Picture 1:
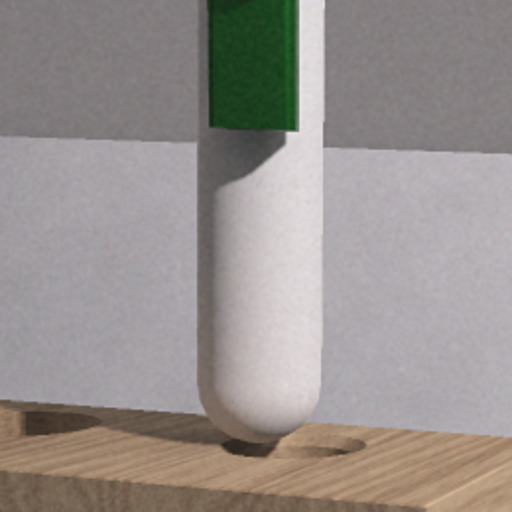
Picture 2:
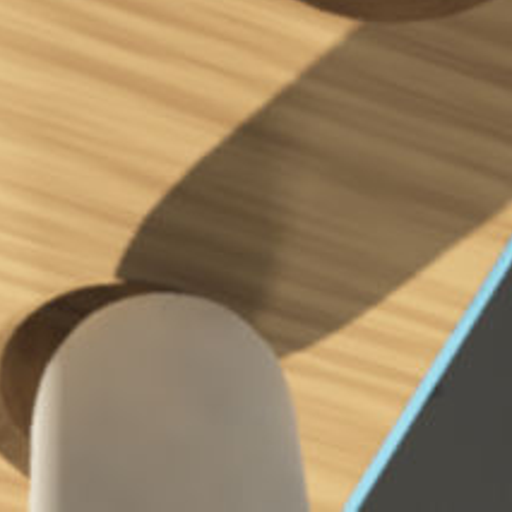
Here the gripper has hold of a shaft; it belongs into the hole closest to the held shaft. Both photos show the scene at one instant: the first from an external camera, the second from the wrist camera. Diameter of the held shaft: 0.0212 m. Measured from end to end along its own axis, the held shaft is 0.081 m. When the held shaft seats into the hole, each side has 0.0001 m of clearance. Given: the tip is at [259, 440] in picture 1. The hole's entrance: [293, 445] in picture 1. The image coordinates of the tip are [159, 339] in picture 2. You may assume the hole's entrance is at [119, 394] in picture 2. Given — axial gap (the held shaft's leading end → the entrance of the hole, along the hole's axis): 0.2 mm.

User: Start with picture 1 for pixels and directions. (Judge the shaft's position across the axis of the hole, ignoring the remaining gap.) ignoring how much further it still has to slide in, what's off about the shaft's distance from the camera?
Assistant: it's too far
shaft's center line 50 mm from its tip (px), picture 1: [261, 157]
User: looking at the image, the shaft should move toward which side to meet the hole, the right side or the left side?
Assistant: the right side
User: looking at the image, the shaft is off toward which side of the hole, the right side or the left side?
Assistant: the left side
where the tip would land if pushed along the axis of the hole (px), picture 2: [159, 338]
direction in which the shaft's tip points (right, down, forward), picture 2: [-0.02, -0.44, 0.90]
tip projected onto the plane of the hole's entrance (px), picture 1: [259, 441]
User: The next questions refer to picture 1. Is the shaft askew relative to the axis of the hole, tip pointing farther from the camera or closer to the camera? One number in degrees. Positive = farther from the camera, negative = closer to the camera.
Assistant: -1
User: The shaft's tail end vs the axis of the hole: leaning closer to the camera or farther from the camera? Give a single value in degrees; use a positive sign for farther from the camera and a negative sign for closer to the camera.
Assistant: 1
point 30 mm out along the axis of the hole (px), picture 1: [294, 275]
